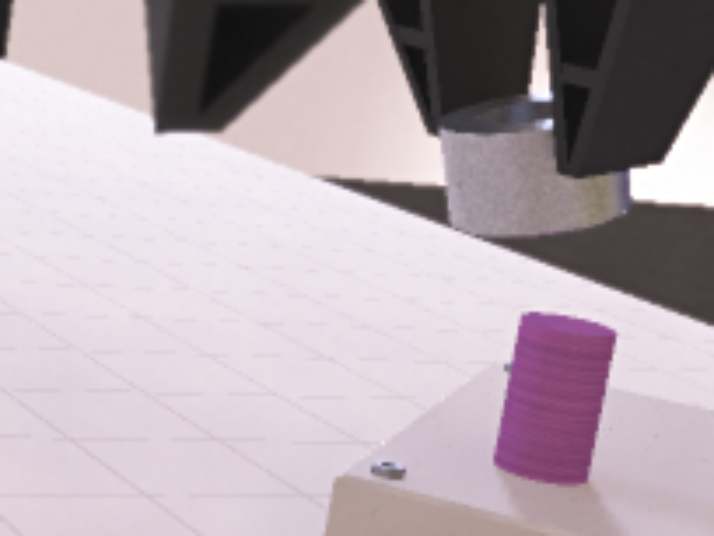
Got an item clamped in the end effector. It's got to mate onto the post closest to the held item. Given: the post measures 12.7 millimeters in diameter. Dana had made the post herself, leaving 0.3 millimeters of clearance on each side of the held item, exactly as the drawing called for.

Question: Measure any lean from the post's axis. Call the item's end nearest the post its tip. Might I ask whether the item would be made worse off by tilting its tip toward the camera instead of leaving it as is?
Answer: No
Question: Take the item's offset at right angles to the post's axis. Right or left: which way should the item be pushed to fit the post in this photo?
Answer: It should be pushed to the right.
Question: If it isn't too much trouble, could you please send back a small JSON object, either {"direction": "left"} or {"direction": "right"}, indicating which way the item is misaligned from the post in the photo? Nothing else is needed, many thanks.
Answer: {"direction": "left"}
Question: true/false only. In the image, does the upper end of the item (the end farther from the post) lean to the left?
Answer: true
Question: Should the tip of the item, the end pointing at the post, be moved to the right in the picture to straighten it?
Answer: No
